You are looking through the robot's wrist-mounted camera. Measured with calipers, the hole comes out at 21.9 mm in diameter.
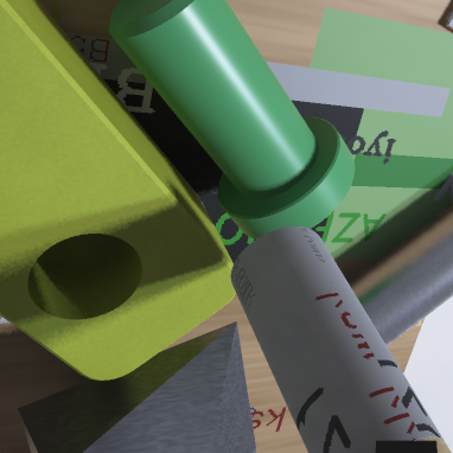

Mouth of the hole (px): [87, 277]
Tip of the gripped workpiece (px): [277, 262]
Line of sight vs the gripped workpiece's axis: 51°
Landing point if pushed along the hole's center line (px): [255, 225]
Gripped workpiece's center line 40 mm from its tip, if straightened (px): [357, 394]
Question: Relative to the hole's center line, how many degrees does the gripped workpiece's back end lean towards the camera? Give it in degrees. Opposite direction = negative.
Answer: -10
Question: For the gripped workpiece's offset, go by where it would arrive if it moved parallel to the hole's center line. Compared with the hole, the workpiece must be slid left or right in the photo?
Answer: Left
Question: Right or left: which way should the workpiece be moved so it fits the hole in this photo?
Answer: left
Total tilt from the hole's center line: 10°
